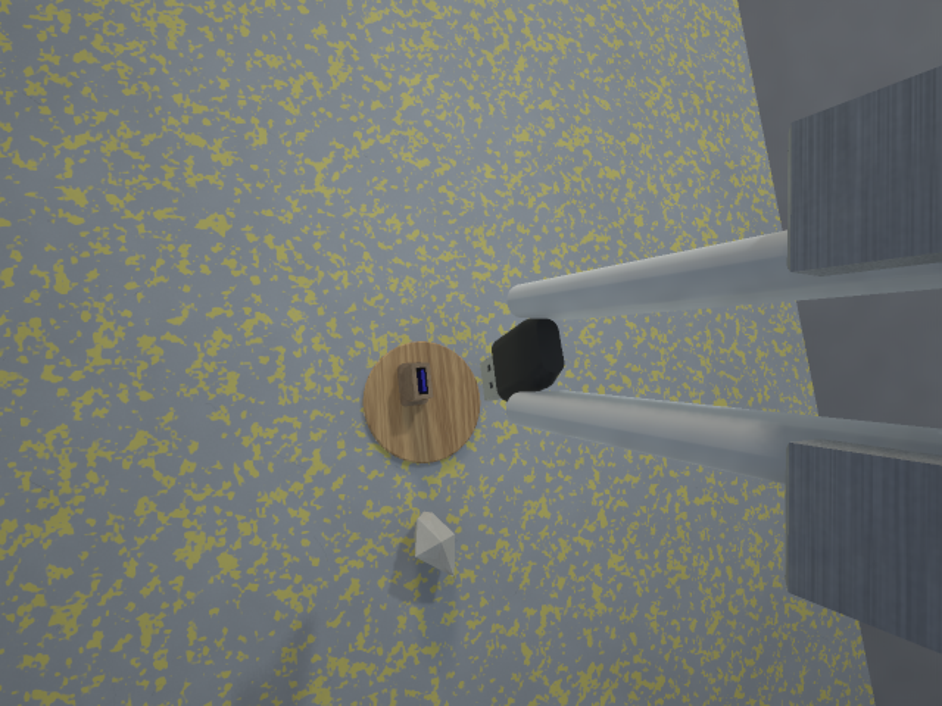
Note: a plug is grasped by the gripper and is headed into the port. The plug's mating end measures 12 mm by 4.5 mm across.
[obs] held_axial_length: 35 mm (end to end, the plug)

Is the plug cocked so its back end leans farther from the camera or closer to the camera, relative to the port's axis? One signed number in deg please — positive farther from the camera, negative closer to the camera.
5

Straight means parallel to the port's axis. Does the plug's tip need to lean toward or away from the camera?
It needs to lean away from the camera.

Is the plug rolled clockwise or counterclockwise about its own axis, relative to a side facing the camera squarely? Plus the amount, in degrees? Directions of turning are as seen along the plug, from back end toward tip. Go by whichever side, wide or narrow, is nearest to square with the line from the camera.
Clockwise, 27°

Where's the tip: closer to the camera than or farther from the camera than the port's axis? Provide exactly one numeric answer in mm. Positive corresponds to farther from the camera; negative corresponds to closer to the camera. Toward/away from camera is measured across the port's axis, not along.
-5

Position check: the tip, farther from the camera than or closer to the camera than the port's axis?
Closer

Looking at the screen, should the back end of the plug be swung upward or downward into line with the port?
downward

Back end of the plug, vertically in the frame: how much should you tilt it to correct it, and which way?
8°, down
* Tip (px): (488, 381)
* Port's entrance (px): (422, 380)
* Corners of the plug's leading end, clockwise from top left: (479, 362), (492, 363), (497, 400), (484, 400)
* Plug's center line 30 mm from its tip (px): (539, 351)
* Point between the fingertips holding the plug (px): (539, 355)
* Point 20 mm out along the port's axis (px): (436, 375)
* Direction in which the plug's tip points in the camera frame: [-0.42, 0.31, 0.85]
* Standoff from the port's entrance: 77 mm
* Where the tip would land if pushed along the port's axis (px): (416, 399)
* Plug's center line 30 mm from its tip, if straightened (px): (536, 369)
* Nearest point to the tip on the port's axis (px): (495, 354)
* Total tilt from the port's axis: 10°
